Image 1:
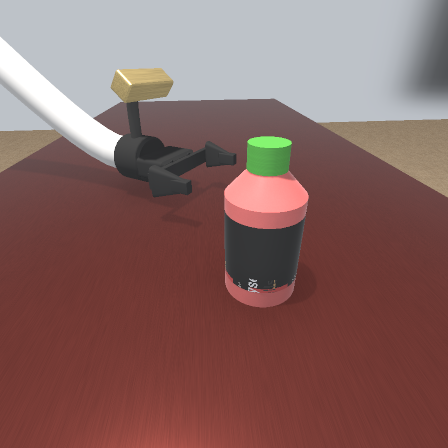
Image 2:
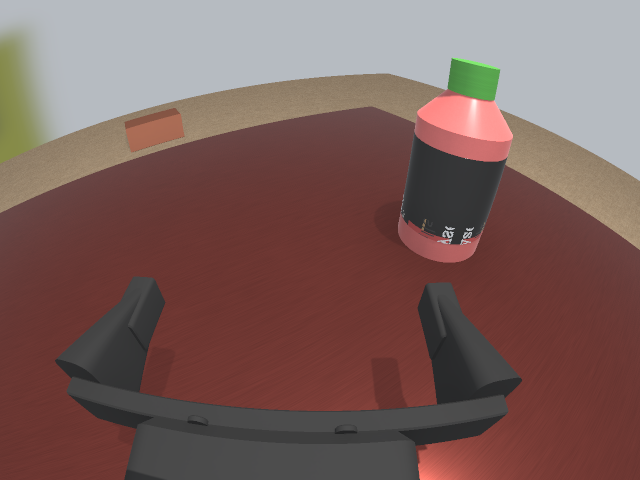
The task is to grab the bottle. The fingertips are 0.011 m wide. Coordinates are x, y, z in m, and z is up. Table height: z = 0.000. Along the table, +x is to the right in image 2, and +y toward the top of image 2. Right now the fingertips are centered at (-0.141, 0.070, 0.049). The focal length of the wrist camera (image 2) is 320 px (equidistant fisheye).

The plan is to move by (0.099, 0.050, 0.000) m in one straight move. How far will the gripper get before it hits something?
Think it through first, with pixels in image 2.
Path of the gripper's tip: (286, 296) to (492, 218)
Height above the table: 0.049 m to 0.049 m
Nothing is in the way.
Answer: All the way

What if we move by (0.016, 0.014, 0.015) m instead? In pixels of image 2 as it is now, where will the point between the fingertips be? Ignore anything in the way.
(335, 236)

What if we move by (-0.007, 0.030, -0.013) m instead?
(276, 263)

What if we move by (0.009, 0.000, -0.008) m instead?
(311, 311)

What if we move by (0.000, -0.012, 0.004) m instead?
(282, 318)
